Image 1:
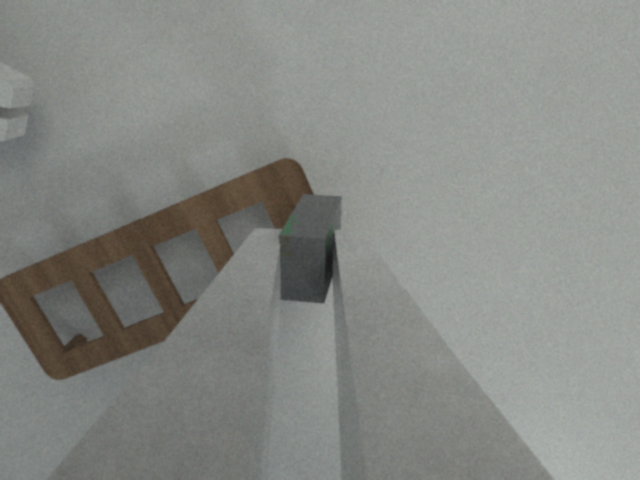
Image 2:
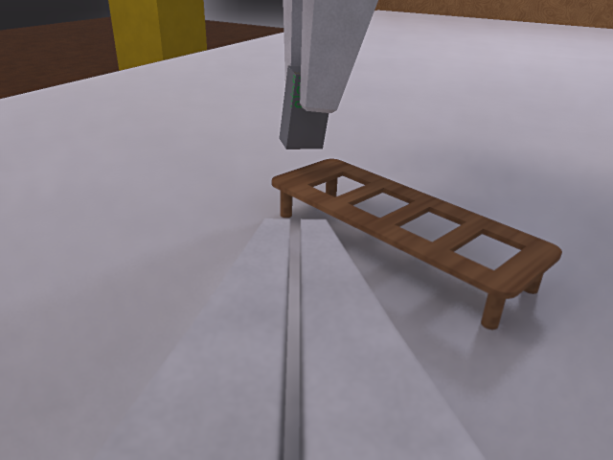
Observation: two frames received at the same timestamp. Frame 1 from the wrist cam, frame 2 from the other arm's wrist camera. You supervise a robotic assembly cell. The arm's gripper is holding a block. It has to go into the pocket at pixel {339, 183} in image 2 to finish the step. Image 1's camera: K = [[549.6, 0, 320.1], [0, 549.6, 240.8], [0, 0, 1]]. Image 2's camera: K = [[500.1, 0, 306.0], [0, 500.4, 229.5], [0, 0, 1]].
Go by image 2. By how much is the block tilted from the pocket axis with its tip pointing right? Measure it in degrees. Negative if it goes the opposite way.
-7
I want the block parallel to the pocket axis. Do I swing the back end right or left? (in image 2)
left
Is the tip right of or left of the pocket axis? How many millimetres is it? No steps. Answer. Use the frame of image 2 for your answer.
left, 15.9 mm
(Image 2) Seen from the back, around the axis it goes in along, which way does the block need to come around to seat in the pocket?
Counterclockwise
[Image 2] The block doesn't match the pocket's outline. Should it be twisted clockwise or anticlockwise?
anticlockwise
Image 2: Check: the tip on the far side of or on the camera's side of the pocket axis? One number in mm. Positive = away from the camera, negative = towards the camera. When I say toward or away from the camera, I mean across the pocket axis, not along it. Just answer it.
+15.2
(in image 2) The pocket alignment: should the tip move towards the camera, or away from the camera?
towards
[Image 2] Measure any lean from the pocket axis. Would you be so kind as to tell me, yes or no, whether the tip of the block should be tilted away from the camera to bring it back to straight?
No
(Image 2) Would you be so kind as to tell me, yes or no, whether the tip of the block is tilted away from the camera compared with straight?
Yes
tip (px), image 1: (322, 223)
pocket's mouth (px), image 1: (253, 242)
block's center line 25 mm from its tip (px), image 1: (305, 261)
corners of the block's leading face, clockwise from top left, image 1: (303, 193), (341, 196), (340, 251), (303, 248)
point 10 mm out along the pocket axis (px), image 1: (247, 253)
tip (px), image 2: (300, 143)
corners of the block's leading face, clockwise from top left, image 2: (279, 138), (314, 138), (322, 149), (286, 149)
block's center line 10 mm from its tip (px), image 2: (304, 120)
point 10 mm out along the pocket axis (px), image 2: (340, 159)
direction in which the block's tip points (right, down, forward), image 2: [-0.14, 0.82, 0.55]
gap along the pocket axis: 10.1 mm
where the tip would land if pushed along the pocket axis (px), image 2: (300, 167)
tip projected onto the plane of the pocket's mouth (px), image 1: (323, 213)
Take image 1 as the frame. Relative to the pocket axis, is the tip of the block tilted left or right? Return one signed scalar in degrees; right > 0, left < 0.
+5
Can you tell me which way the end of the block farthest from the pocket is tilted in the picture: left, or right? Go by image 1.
Left
